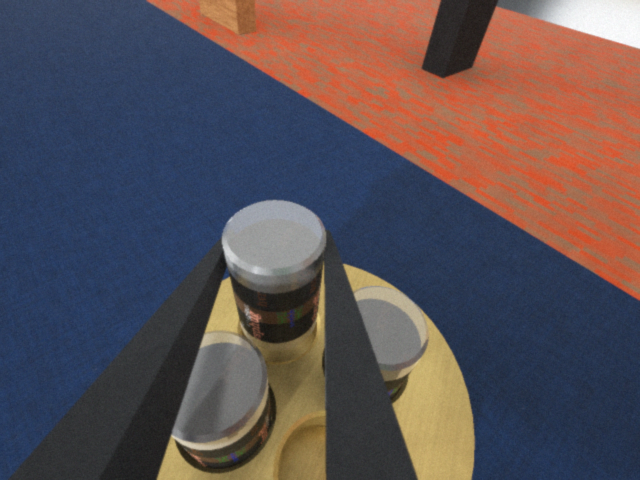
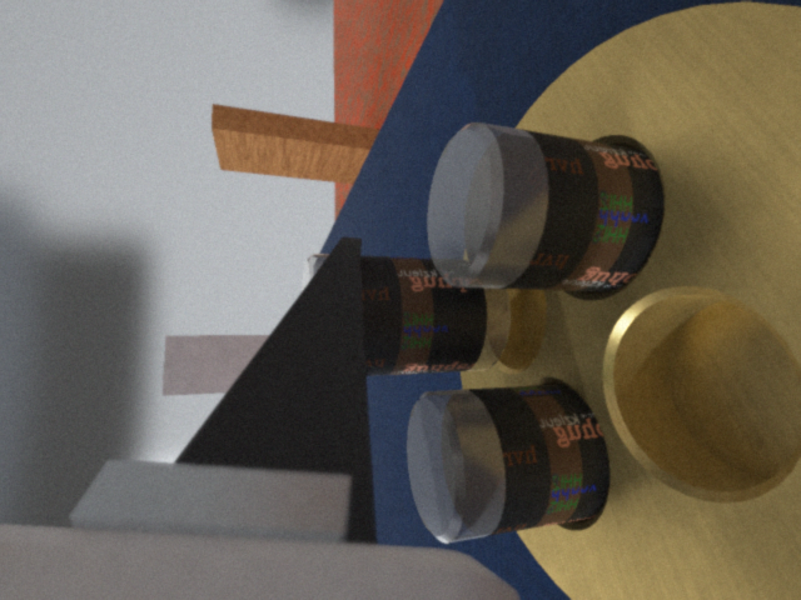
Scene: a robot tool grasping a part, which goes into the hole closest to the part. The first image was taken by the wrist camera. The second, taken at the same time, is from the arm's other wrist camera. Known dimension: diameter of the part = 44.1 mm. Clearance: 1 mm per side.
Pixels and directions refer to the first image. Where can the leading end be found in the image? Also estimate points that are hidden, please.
(279,315)
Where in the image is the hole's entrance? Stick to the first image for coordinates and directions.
(279,324)
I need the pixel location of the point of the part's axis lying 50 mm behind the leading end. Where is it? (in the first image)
(276,261)
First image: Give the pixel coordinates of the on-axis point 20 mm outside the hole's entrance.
(279,306)
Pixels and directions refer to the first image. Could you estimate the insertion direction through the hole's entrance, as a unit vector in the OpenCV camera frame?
[-0.08, 0.67, 0.74]
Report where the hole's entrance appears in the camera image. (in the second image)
(508,313)
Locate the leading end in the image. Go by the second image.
(483,315)
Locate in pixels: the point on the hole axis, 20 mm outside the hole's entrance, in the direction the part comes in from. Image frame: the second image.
(464,313)
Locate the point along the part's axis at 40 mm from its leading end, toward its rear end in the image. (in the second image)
(388,315)
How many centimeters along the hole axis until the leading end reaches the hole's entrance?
1.21 cm
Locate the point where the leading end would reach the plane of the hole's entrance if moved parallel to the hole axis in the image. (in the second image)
(509,315)
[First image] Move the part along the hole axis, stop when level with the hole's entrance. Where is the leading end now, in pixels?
(279,325)
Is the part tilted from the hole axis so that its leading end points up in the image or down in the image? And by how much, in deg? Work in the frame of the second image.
up, 1°
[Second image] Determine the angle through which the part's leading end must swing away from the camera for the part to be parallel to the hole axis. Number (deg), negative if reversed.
0
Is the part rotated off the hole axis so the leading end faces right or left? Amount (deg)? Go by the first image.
right, 1°
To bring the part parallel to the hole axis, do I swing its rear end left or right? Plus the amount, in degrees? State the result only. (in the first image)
right, 1°
